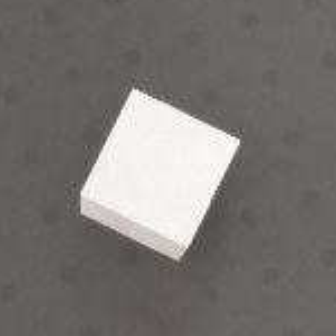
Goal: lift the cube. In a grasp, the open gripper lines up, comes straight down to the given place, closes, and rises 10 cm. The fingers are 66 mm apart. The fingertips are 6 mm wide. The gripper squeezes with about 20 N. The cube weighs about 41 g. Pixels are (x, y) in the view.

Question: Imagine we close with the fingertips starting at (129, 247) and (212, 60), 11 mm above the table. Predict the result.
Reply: It's held firmly, and lifts cleanly.
